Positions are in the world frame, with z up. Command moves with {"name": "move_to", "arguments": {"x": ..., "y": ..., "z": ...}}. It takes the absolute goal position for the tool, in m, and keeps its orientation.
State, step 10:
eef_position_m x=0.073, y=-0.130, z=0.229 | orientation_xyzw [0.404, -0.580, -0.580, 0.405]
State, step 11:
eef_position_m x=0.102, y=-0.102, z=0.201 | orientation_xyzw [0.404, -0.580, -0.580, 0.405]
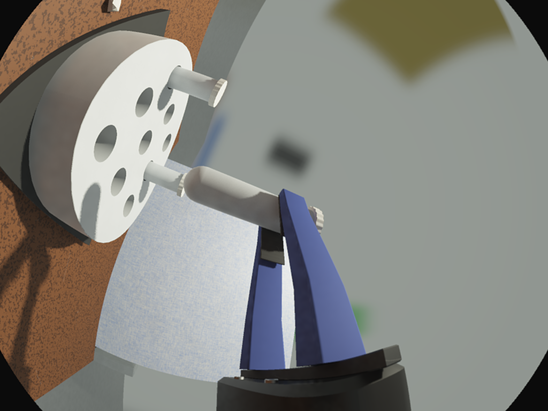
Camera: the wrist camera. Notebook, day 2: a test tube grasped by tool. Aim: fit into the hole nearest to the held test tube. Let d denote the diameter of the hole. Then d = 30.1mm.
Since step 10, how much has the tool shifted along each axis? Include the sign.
x=0.029, y=0.028, z=-0.028

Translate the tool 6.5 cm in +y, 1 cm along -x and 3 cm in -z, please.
{"name": "move_to", "arguments": {"x": 0.092, "y": -0.037, "z": 0.171}}
